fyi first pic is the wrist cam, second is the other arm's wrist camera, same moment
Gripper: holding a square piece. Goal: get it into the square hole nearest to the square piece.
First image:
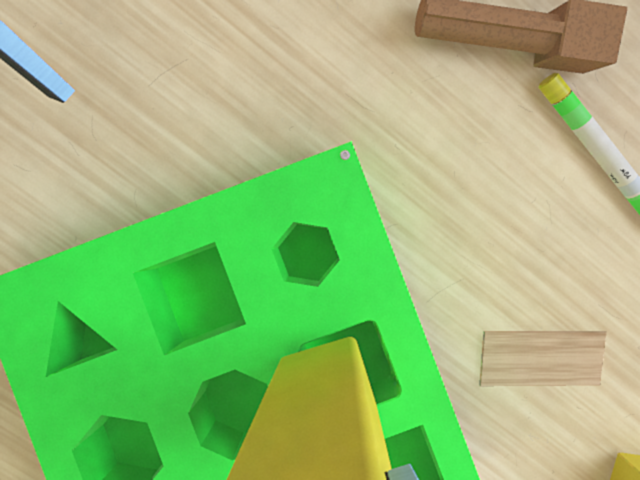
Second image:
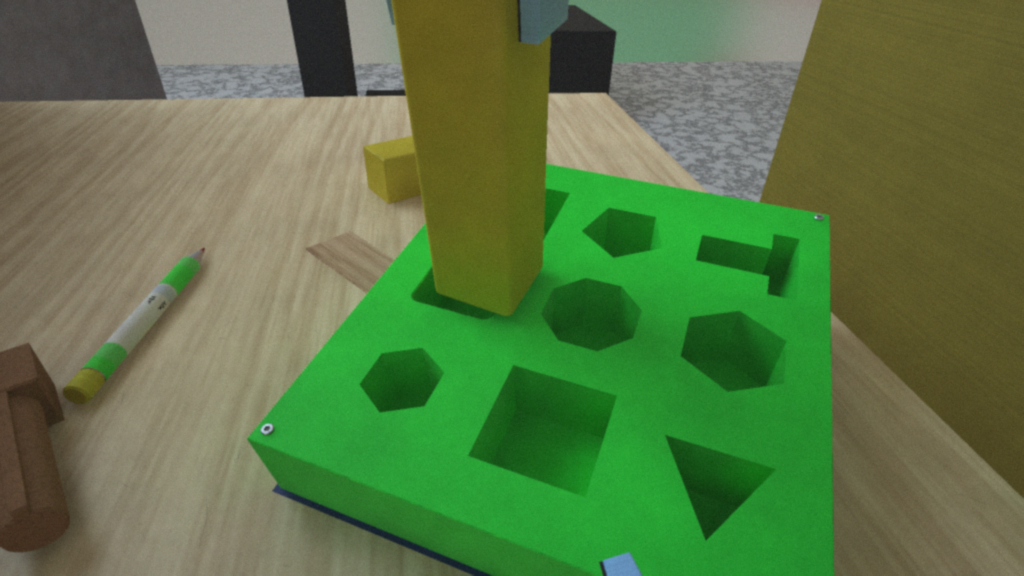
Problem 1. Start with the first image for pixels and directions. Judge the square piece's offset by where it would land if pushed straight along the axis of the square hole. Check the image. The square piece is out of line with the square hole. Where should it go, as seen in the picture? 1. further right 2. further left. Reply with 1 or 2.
1
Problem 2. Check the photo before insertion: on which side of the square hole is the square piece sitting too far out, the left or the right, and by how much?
The left, 11 mm
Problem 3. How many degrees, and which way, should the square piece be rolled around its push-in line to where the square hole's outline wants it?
4° counterclockwise.
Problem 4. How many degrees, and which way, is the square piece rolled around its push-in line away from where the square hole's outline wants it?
4° clockwise.
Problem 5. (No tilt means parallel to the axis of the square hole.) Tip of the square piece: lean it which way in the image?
Left
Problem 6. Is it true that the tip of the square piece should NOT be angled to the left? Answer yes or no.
no
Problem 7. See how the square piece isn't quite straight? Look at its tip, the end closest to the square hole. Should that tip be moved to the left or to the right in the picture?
Left
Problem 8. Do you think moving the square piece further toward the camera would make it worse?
No
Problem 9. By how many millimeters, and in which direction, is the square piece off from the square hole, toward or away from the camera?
4 mm away from the camera
